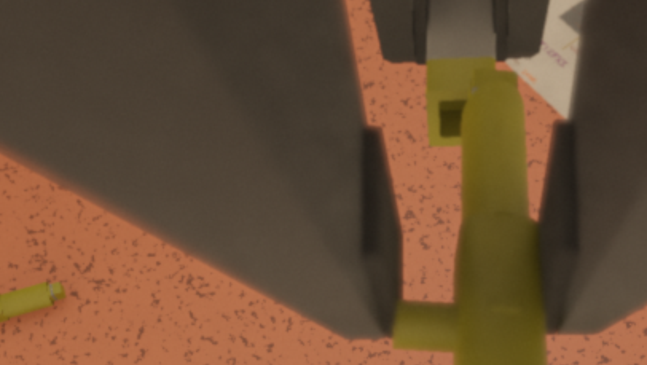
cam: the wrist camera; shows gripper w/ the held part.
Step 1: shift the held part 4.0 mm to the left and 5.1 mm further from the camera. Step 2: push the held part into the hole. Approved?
Not yet. Swing the held part's rear end 4° nearer to the camera, pivoting on its tip. Roll it 8° anticlockwise, as seen from its rear end. Then make that move, and guide it straight in.
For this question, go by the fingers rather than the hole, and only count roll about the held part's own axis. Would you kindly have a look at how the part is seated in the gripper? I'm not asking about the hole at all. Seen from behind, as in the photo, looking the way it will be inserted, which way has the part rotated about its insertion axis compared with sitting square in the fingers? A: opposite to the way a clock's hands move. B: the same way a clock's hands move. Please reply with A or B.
B
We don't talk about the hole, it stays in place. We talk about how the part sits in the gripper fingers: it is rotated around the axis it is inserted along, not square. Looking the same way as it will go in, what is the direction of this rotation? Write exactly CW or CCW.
CW
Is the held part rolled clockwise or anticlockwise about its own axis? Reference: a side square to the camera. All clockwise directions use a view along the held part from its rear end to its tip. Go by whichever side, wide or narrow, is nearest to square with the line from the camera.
clockwise
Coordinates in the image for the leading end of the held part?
x=492, y=86
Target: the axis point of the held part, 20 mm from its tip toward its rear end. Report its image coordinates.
x=494, y=205
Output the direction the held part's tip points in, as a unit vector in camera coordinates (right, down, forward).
[0.03, -0.86, 0.51]
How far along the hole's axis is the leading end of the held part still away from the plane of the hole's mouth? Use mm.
0.3 mm
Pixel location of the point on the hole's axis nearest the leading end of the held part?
x=461, y=120
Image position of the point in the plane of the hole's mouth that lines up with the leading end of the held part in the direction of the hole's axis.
x=492, y=85
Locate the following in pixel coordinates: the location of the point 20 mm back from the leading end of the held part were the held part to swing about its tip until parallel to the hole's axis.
x=496, y=197
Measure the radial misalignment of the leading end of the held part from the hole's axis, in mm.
6.5
